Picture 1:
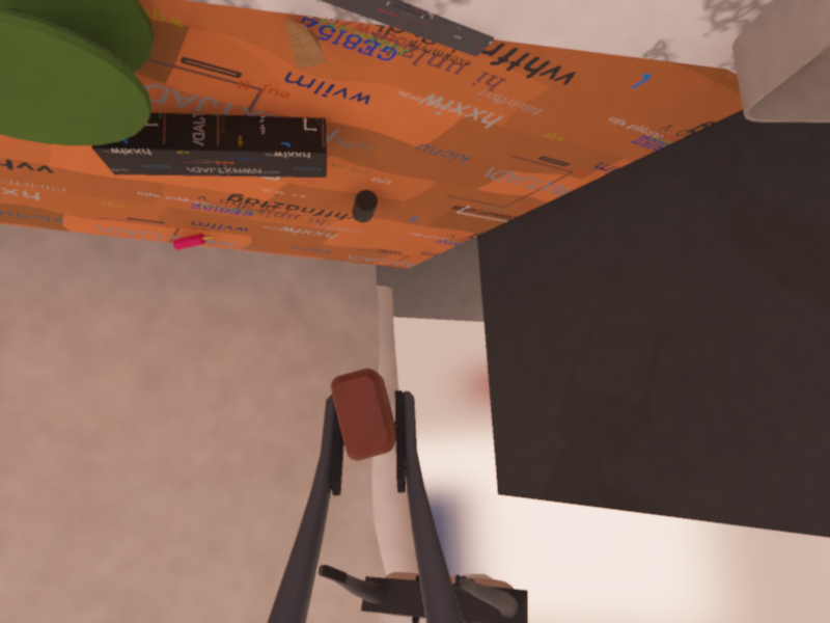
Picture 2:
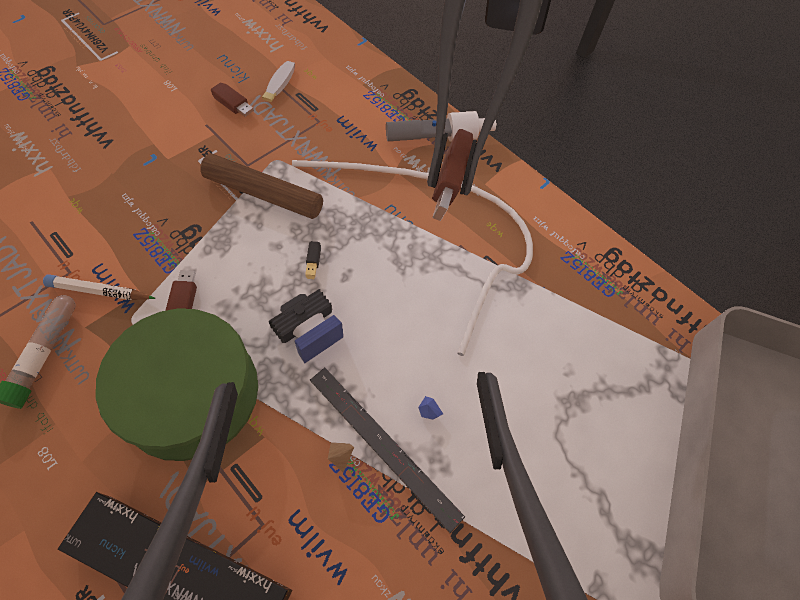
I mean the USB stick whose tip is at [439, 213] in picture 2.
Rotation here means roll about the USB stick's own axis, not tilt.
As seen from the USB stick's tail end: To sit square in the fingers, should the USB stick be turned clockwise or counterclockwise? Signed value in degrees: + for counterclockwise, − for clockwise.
-13
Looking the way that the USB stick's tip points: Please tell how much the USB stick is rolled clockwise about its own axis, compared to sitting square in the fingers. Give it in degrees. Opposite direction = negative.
-13
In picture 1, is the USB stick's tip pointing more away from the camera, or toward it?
Away
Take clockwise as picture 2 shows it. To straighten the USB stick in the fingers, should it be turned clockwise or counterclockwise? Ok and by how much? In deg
Counterclockwise, 13°
